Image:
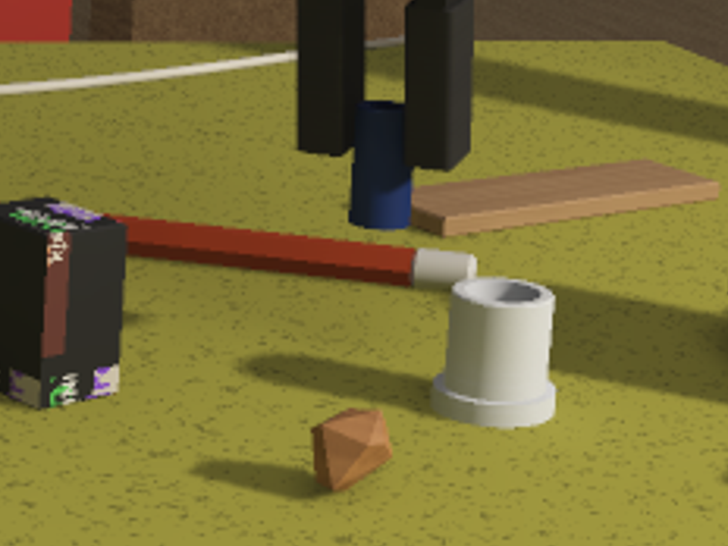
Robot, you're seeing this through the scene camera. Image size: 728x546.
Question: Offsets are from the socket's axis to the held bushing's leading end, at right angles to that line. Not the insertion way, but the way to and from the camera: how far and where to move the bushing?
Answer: 20.0 mm closer to the camera
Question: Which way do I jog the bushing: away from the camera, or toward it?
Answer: toward
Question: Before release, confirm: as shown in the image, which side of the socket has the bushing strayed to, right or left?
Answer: Left
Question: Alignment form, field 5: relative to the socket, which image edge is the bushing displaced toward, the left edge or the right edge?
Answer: Left edge
